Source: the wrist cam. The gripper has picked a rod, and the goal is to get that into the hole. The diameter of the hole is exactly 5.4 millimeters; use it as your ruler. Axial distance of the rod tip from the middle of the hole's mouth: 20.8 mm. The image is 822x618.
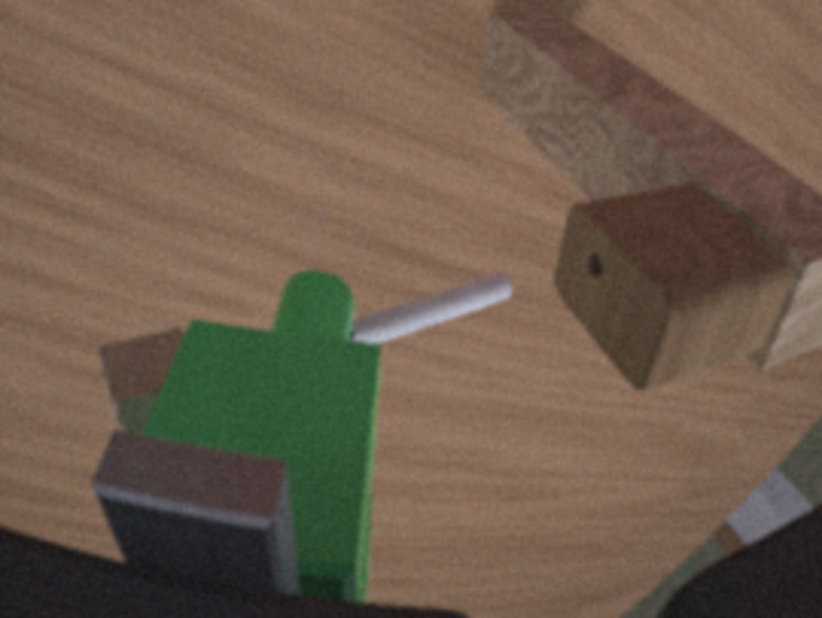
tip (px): (506, 283)
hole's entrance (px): (594, 265)
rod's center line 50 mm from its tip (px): (255, 363)
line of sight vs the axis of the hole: 58.2°
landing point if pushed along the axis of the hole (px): (598, 264)
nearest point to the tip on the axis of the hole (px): (503, 284)
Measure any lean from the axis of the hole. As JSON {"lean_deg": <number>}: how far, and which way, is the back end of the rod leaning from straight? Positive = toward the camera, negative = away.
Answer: {"lean_deg": 8.4}
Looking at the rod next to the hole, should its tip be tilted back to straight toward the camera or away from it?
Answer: Its tip should be tilted back toward the camera.
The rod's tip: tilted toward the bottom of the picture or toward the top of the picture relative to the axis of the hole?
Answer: up
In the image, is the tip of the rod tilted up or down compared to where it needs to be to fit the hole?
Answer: up
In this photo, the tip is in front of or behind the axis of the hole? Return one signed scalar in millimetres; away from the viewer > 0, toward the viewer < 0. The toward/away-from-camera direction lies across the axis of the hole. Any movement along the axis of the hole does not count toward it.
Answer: -1.6
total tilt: 11.0°
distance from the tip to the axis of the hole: 1.6 mm
